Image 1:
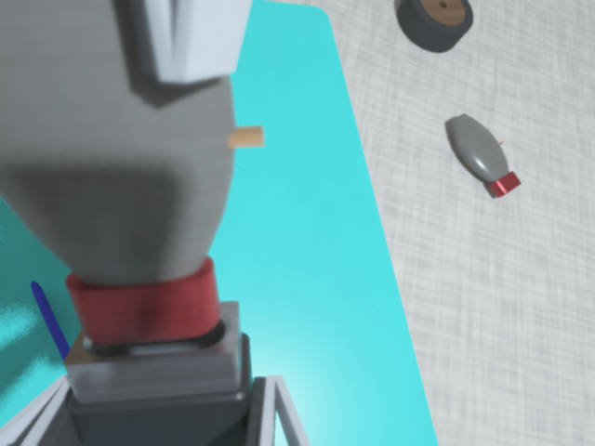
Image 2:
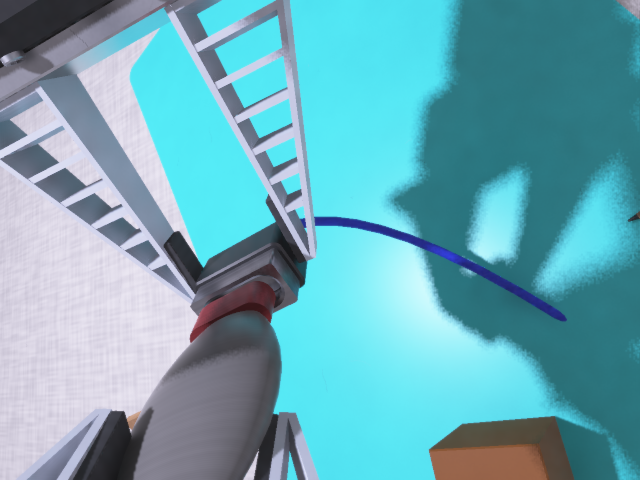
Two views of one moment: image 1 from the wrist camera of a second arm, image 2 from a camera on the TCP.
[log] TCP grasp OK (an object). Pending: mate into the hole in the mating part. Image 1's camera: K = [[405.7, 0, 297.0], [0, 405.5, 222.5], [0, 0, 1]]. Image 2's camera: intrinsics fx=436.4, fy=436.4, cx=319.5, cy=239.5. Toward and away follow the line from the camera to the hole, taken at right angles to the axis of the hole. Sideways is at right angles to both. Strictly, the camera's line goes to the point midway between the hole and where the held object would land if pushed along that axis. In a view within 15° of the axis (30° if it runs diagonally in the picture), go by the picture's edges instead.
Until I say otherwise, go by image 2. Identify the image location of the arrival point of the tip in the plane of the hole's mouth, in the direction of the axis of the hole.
(240, 298)
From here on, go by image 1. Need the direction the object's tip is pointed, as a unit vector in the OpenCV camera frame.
[0.03, 0.88, 0.47]
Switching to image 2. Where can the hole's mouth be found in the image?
(243, 303)
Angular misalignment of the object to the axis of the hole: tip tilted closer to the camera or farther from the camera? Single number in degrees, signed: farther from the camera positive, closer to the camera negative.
1.8
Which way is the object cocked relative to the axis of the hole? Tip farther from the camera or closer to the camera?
farther
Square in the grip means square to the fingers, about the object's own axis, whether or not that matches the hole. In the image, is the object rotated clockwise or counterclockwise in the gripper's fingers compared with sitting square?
counterclockwise
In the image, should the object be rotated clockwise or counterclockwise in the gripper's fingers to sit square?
clockwise
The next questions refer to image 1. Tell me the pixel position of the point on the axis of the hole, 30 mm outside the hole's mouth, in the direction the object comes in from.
(125, 163)
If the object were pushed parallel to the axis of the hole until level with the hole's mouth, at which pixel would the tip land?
(157, 336)
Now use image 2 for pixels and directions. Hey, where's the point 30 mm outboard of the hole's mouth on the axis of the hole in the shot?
(217, 386)
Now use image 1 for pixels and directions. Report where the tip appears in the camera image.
(154, 322)
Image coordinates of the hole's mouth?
(159, 329)
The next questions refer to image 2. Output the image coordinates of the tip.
(237, 305)
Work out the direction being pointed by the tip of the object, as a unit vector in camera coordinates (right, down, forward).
[0.01, -0.42, 0.91]
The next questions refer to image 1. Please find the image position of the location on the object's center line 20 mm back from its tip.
(127, 215)
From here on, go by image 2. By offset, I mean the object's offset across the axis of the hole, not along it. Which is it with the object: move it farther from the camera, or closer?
Move it farther from the camera, 1 mm.
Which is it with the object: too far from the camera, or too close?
Too close to the camera, 1 mm.
